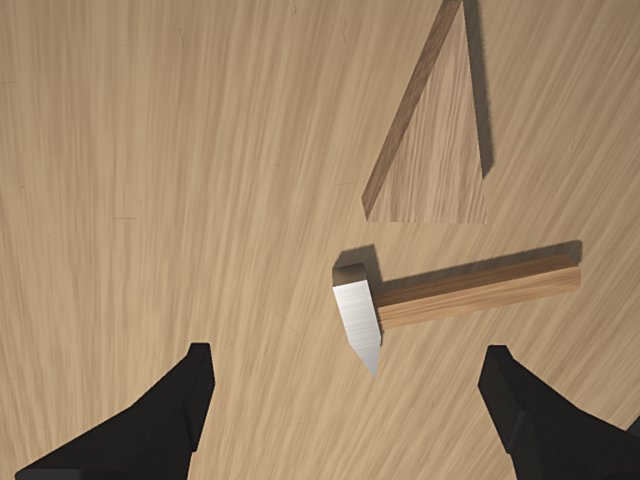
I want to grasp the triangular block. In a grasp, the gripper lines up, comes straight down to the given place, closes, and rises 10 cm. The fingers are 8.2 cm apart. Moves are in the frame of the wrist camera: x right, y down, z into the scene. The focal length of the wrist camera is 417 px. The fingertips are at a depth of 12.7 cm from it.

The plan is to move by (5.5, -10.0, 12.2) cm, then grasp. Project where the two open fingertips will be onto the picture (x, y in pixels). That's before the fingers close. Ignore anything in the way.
(358, 135) and (494, 137)

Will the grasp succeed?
Yes.

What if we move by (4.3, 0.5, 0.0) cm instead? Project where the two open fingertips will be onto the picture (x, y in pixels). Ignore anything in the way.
(352, 380) and (620, 382)

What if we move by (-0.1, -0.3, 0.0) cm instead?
(208, 355) and (477, 357)

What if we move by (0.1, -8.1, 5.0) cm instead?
(246, 138) and (439, 140)
